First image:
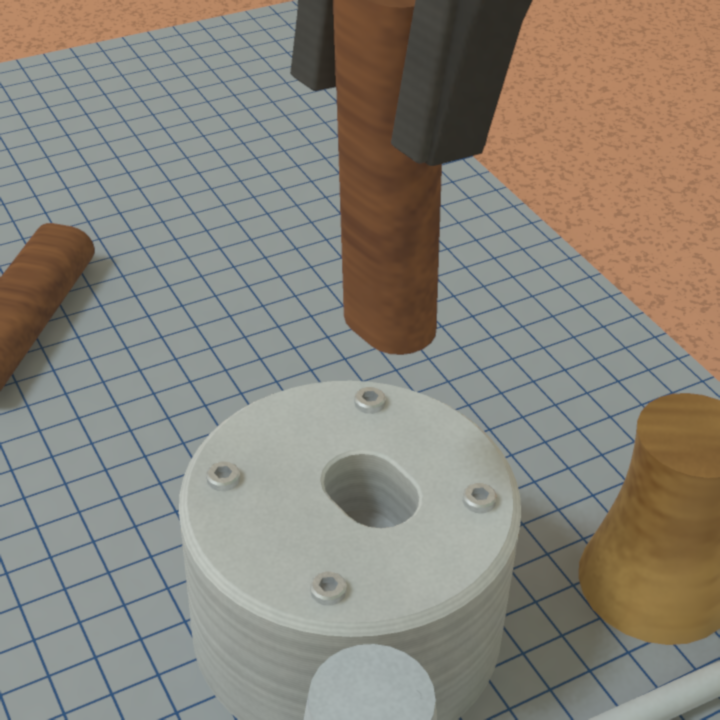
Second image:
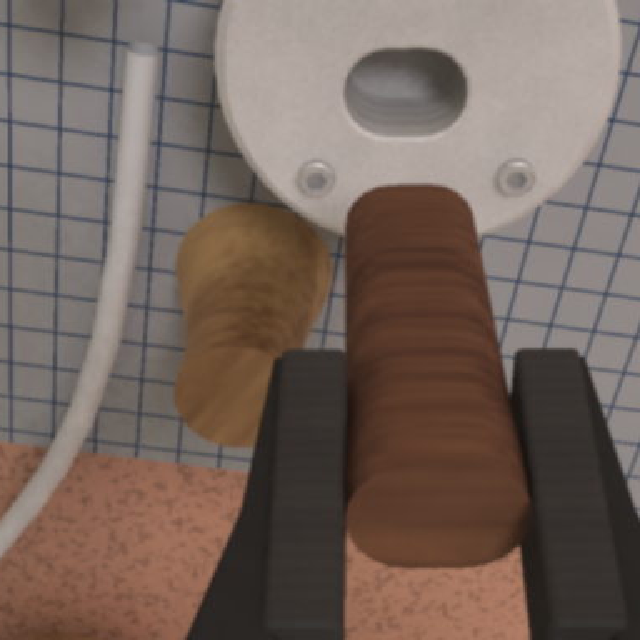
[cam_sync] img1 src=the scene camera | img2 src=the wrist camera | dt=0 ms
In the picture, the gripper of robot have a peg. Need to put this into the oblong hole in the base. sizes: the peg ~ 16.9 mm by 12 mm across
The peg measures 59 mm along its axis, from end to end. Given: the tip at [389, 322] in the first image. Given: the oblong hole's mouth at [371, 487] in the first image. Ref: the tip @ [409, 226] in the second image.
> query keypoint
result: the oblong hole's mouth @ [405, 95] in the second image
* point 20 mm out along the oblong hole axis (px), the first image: [374, 408]
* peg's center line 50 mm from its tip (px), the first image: [389, 42]
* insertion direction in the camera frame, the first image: [-0.02, 0.75, 0.66]
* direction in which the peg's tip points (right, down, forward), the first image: [0.02, 0.74, 0.67]
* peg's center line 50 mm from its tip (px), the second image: [432, 457]
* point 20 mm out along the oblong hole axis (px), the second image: [409, 151]
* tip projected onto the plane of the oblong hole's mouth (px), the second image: [402, 107]
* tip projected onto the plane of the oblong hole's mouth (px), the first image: [381, 484]
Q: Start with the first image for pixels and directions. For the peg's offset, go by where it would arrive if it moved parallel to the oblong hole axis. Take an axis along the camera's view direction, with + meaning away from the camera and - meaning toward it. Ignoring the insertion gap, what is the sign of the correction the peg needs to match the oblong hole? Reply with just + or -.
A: -
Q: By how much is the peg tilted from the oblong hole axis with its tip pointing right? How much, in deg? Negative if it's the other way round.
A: 2
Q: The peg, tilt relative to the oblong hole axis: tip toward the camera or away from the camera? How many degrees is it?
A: away, 1 degree
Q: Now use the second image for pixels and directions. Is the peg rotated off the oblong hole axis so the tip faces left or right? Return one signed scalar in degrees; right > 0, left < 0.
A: -1
